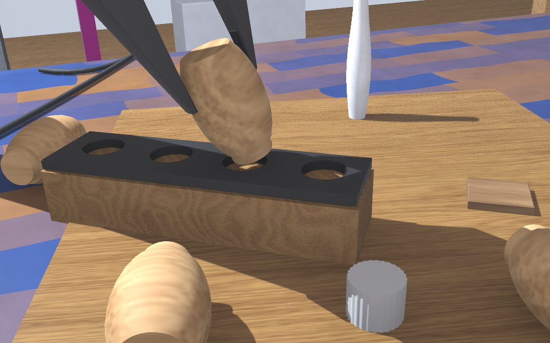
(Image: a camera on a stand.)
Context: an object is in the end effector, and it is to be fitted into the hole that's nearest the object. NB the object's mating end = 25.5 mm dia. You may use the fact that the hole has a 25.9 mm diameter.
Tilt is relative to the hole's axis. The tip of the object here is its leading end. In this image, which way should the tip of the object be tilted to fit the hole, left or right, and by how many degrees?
Left, 20 degrees
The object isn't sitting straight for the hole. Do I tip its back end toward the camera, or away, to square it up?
Away
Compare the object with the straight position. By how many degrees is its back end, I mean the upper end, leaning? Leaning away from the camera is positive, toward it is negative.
-4°
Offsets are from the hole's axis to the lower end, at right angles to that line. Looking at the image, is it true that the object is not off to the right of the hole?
No
